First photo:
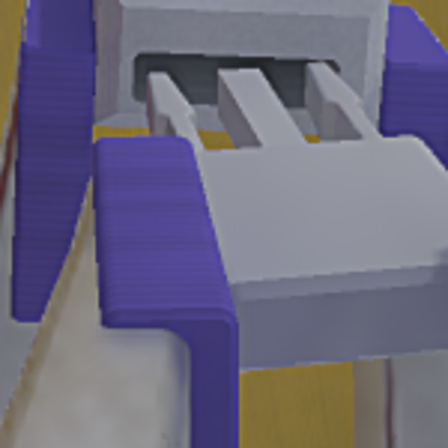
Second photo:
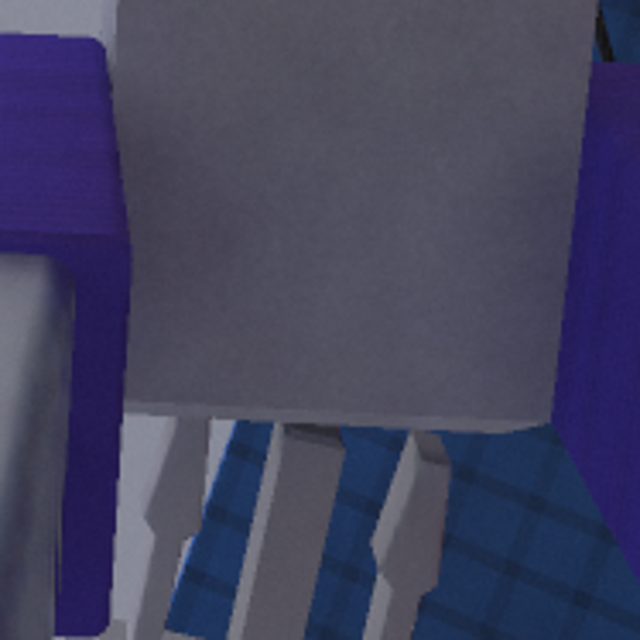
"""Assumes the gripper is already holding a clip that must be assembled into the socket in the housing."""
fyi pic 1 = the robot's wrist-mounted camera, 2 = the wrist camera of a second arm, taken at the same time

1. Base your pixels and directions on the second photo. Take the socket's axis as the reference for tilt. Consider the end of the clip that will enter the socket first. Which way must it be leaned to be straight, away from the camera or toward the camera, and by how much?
Toward the camera, 7°
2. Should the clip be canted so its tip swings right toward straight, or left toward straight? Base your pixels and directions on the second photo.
Left
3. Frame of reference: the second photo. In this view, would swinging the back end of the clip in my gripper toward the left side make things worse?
Yes
